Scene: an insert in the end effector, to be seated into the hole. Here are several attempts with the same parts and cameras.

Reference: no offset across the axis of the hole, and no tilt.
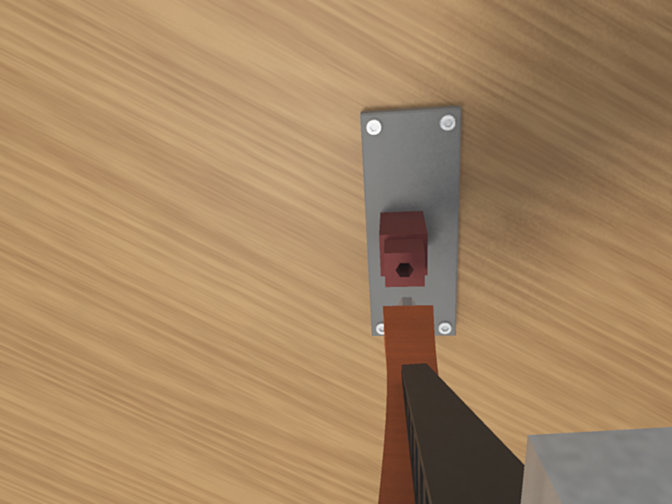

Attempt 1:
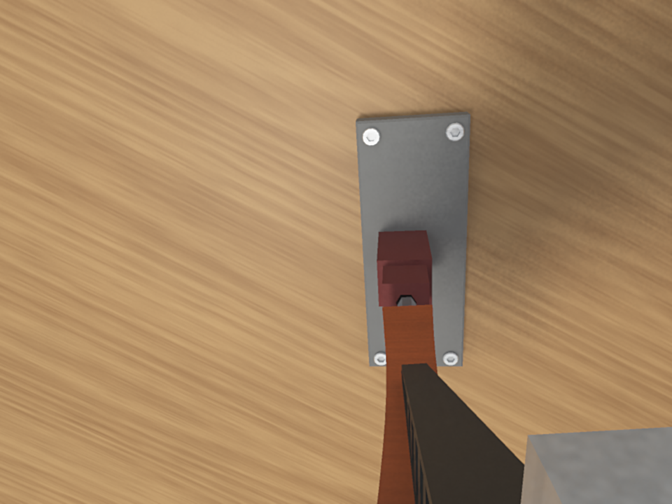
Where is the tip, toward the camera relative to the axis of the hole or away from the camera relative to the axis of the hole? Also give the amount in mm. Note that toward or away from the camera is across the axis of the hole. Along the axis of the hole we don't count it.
Away, 0.3 mm
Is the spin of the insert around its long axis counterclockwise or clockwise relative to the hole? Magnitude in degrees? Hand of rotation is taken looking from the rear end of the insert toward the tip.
Counterclockwise, 2°
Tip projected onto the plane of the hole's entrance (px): (406, 303)

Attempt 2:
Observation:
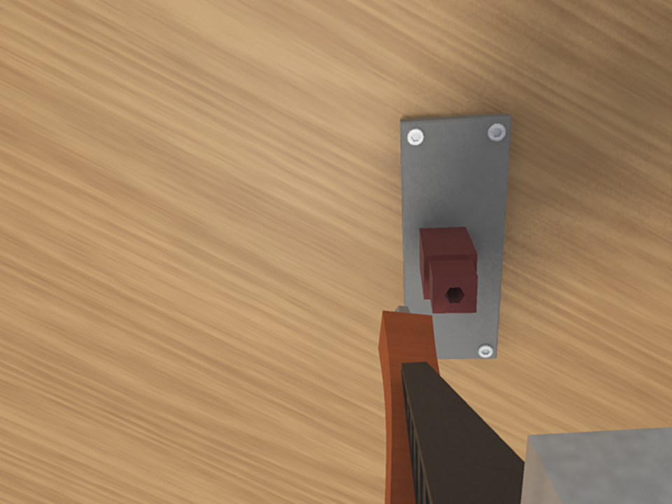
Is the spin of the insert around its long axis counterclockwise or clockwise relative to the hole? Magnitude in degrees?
Clockwise, 8°
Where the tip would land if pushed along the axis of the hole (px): (401, 298)

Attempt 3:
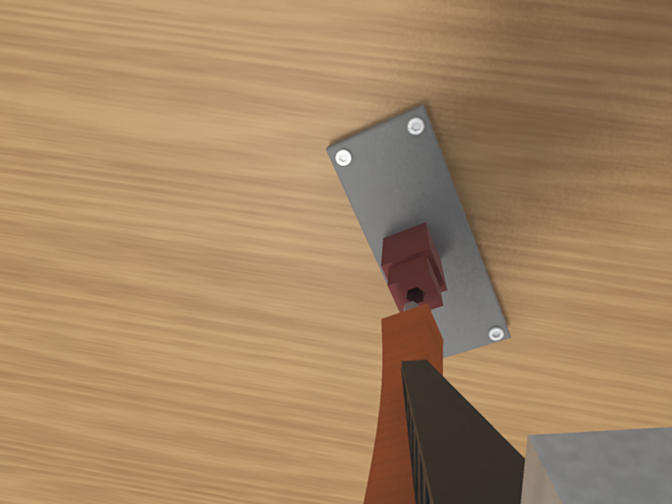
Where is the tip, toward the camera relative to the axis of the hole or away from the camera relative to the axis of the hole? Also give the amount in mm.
Away, 0.1 mm
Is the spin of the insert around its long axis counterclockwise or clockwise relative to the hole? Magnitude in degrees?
0°
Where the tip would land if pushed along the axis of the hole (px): (411, 296)

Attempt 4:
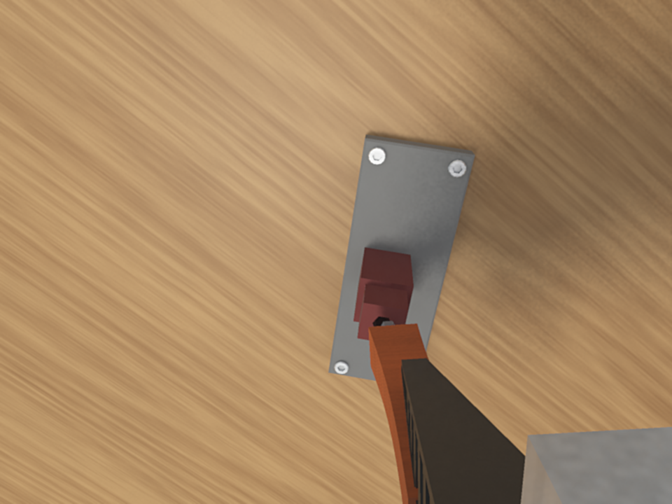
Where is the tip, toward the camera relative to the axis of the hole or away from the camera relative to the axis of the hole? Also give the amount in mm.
Away, 0.1 mm
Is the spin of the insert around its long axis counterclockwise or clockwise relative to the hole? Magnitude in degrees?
Counterclockwise, 12°
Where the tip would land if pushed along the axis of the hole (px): (388, 325)

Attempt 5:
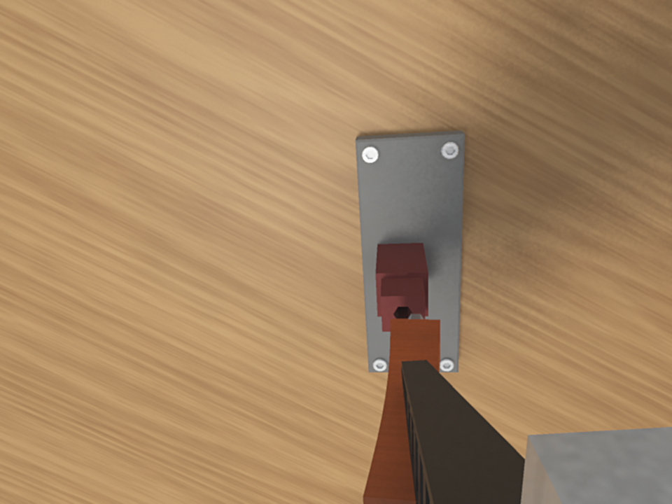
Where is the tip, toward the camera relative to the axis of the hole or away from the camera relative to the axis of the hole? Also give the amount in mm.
Toward, 1.2 mm
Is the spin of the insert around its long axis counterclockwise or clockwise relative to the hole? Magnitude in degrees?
0°
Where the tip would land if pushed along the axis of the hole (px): (414, 310)

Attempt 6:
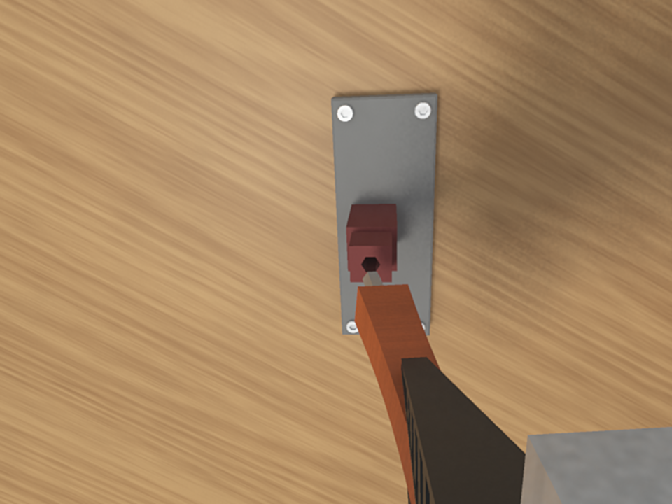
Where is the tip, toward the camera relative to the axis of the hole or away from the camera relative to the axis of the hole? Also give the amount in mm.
Toward, 3.2 mm
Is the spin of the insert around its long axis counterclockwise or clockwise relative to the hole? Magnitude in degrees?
Clockwise, 5°
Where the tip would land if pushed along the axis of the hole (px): (373, 256)

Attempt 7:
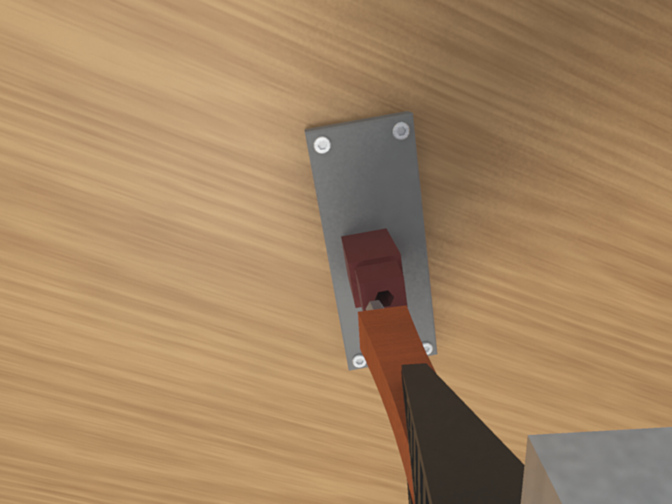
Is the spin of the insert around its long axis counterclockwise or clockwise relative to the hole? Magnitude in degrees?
Clockwise, 5°
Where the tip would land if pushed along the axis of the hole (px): (372, 301)
